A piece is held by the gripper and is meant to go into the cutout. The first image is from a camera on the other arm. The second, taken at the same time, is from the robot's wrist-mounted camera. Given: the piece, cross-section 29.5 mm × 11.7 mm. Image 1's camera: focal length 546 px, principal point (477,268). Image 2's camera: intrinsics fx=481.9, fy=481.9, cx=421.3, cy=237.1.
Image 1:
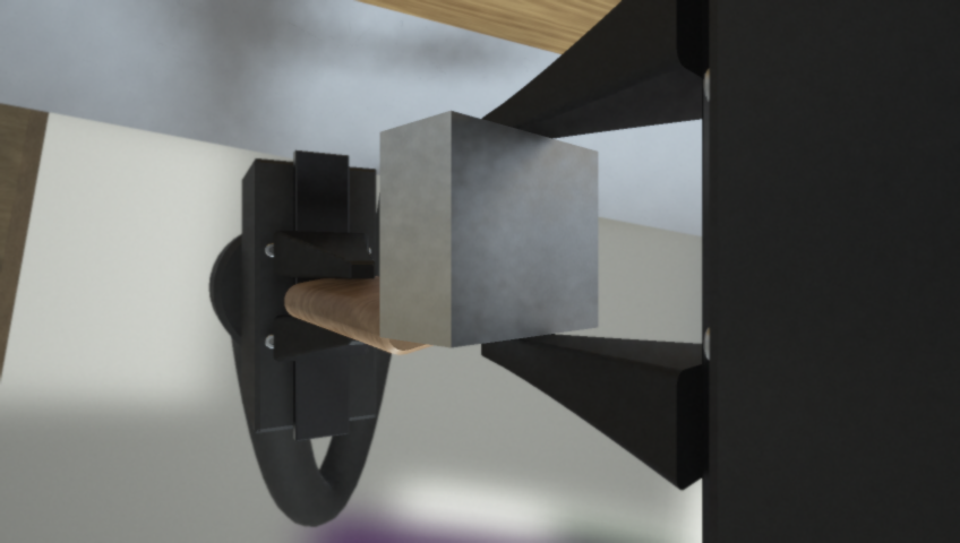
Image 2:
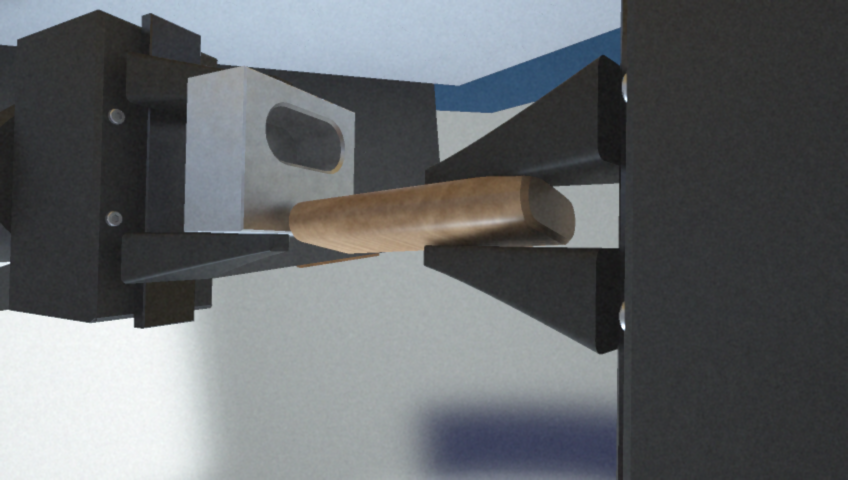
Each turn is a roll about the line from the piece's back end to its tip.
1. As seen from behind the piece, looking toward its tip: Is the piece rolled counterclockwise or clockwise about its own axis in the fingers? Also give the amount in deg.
11° clockwise
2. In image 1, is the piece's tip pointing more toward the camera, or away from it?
toward
